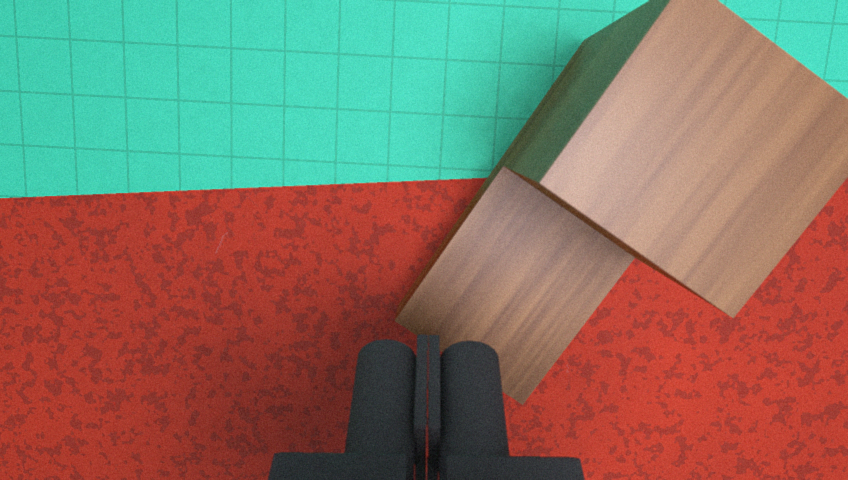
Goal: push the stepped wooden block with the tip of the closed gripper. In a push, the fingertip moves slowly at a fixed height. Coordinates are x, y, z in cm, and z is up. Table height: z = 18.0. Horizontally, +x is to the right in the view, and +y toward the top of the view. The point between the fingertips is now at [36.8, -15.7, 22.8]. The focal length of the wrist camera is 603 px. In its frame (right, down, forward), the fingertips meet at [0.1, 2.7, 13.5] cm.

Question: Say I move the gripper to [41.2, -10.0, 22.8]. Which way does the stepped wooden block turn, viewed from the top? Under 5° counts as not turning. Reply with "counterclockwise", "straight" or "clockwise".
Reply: clockwise

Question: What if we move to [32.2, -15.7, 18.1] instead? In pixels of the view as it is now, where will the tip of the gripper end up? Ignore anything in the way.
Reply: [277, 303]

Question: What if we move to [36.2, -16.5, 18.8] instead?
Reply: [407, 337]
